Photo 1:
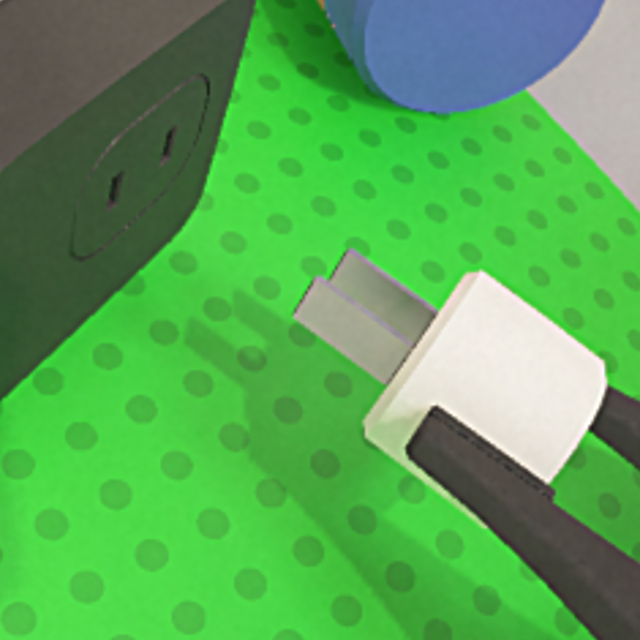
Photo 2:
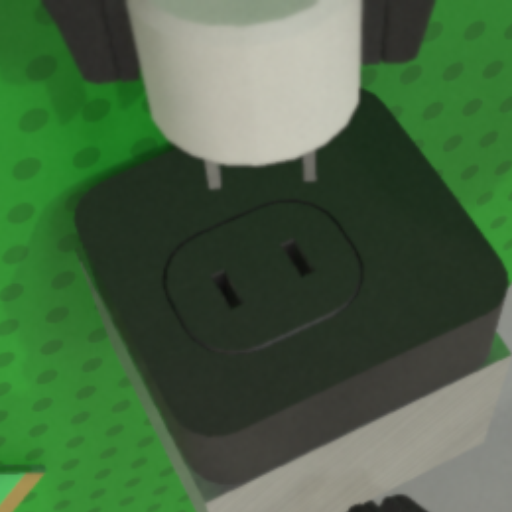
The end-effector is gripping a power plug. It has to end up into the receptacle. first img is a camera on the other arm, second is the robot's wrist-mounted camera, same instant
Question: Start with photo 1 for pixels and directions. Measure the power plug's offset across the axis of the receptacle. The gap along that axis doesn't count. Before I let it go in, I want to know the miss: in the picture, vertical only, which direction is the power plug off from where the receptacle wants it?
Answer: Up
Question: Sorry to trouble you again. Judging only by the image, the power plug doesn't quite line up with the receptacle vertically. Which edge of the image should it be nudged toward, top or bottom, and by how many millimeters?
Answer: Bottom, 1.3 mm
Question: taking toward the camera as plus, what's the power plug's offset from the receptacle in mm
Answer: +2.3 mm
